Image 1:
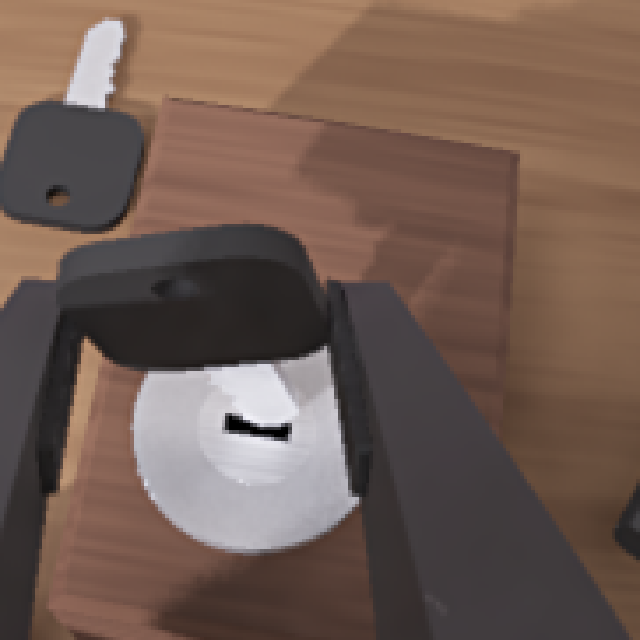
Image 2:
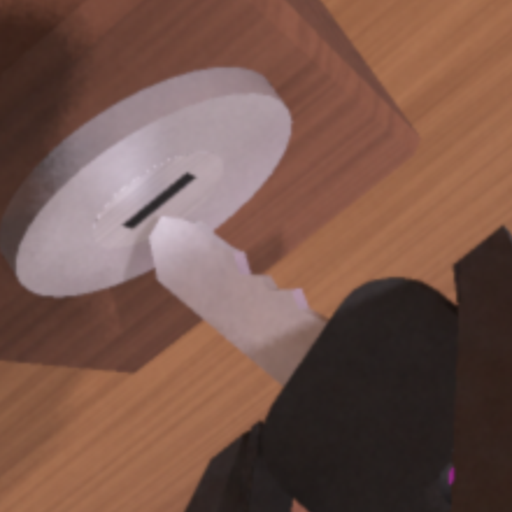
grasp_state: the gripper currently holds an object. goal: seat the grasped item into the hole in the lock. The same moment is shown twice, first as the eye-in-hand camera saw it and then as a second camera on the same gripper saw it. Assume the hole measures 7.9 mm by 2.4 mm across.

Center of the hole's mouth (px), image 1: (257, 427)
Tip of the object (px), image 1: (272, 416)
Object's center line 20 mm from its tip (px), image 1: (226, 347)
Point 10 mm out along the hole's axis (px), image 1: (260, 398)
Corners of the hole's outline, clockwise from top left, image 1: (225, 412), (292, 423), (289, 442), (221, 431)
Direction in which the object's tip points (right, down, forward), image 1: [0.27, 0.40, 0.87]
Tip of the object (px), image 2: (161, 226)
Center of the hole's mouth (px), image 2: (159, 200)
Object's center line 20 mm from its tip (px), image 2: (323, 361)
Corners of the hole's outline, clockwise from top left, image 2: (120, 225), (186, 171), (197, 176), (132, 229)
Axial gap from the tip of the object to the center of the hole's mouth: 1.6 mm
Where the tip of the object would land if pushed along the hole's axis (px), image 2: (152, 212)
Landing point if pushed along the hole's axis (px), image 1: (271, 420)

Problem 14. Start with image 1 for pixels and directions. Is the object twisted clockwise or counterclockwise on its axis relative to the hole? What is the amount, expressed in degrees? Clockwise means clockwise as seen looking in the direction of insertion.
10 degrees counterclockwise

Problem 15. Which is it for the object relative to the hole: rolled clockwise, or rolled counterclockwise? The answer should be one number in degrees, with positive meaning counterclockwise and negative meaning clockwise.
10

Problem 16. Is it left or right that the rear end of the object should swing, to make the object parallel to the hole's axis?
Right

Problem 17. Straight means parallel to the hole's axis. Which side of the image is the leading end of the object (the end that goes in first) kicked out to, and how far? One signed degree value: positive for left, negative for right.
-16°

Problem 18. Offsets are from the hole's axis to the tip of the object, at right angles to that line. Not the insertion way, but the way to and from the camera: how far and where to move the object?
1.1 mm closer to the camera

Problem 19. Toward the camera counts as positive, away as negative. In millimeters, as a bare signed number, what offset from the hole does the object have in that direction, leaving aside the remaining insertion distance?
-1.1

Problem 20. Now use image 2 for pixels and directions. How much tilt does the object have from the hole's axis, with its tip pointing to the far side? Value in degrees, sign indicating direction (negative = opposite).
5

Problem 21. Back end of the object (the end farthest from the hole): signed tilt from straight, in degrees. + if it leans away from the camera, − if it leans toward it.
-5°

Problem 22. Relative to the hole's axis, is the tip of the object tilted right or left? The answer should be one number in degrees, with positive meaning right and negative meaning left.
-15
